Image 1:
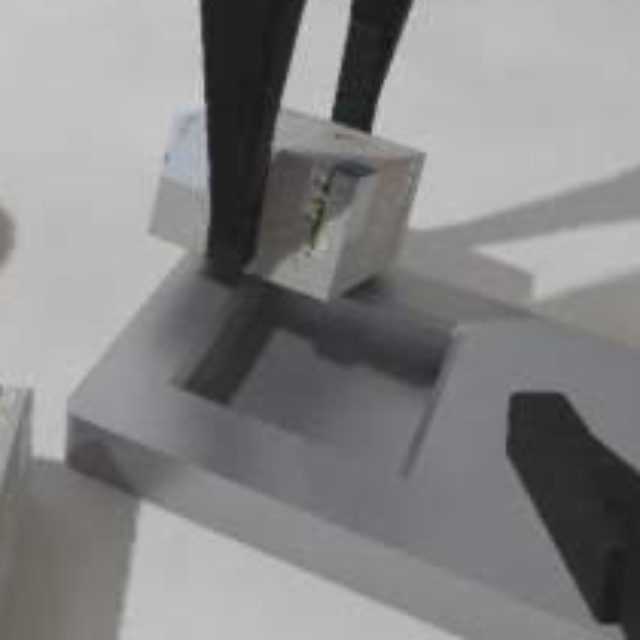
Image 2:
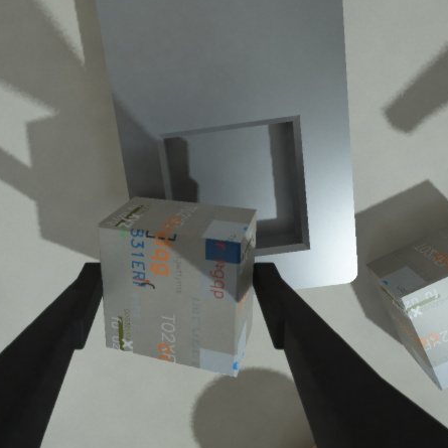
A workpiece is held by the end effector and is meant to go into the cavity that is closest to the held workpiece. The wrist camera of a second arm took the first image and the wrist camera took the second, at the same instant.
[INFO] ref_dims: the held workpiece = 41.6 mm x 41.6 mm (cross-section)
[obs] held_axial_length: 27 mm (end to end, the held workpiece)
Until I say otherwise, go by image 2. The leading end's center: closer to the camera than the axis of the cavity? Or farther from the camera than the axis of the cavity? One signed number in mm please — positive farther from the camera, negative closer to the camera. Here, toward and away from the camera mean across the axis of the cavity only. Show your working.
Image 2: leading end at (193,259), cavity at (235,193)
Image 1: leading end at (276,249), cavity at (325,353)
Let g be the gap along the axis, d the offset away from image 2's camera, and s the offset to the right in image 2
s ≈ -19.0 mm
In image 2 it looks 14.4 mm out along the axis: 0.29 g + 0.93 d + 0.21 s = 14.4
In image 1 it looks 19.4 mm out along the axis: 0.76 g + 0.07 d - 0.65 s = 19.4
Solving: g = 7.7 mm, d = 17.4 mm
Answer: 17.4

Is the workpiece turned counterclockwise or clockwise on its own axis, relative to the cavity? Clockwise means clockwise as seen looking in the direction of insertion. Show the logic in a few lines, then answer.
Across its leading end, its midline runs from (139,251) to (252,268)
Matched to the cavity, that would run from (140,258) to (252,260)
So it's rolled about 8° clockwise
Answer: clockwise

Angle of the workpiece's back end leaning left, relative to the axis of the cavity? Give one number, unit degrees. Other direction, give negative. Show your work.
Leading end at (193,259)
20 mm back along its center line: (173,289)
If it were straight, that would be at (195,287)
The difference has a component of 21.9 px left
At about 3.35 px/mm, that's 21.9 / 3.35 = 6.5 mm
Its back end leans asin(6.5 / 20) = 19° that way, so its leading end points right
Answer: 19

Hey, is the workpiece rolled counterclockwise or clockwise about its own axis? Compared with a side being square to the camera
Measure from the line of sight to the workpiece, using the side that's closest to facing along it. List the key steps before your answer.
Across its leading end, its midline runs from (139,251) to (252,268)
Square to the camera, that would run from (145,226) to (243,294)
So it's rolled about 30° counterclockwise
Answer: counterclockwise

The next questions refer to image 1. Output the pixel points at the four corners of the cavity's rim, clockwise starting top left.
(265,261), (457,328), (400,467), (181,381)

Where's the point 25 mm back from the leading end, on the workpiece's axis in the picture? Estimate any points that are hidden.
(303,140)

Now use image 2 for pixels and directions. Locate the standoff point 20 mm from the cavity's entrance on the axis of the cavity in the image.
(243,211)

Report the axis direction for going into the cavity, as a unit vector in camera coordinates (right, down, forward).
[0.00, -0.22, 0.98]

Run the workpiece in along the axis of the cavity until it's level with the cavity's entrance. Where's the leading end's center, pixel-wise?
(193,250)

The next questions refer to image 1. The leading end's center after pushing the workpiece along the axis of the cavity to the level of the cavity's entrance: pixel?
(271,277)
